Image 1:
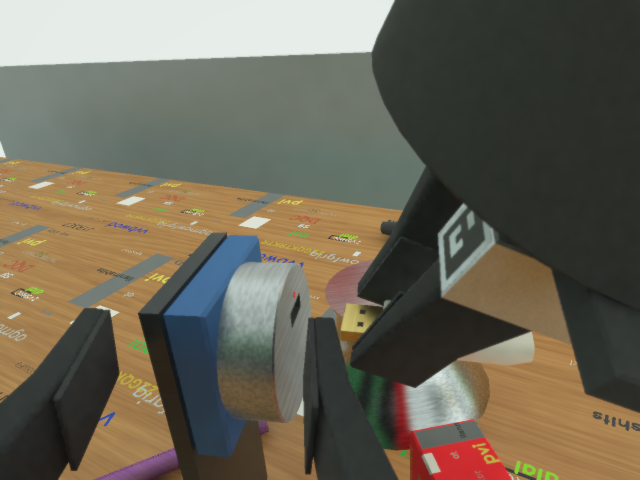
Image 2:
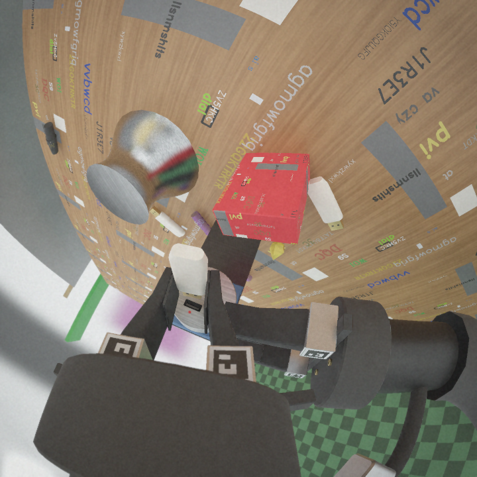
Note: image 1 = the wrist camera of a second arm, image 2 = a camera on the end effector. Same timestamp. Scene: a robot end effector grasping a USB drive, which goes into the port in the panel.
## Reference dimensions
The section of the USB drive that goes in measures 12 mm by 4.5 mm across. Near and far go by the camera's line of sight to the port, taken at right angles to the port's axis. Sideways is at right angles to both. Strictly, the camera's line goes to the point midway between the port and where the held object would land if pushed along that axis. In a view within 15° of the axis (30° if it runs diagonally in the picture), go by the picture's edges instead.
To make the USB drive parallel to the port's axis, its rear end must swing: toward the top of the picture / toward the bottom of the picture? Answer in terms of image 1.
Up
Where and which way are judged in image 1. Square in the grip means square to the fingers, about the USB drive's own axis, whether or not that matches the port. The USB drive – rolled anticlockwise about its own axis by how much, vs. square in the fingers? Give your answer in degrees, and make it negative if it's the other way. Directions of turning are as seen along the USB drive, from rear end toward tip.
-8
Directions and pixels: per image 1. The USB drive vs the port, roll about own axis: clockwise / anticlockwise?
Anticlockwise
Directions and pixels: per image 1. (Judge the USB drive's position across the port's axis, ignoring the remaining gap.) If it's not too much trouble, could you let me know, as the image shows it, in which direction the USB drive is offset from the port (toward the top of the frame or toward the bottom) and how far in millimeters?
Toward the bottom of the frame, 3.0 mm
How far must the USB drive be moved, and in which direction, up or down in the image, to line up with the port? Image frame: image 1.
3.0 mm up
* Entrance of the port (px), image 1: [295, 309]
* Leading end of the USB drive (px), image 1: [343, 321]
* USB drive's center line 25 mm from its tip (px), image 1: [426, 329]
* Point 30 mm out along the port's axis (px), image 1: [393, 313]
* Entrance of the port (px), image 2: [192, 305]
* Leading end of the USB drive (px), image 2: [192, 294]
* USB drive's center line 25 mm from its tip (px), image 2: [190, 278]
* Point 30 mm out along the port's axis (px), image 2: [188, 291]
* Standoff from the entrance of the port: 14.7 mm
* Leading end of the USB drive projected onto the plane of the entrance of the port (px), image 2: [194, 300]
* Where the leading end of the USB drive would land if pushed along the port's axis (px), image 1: [296, 319]
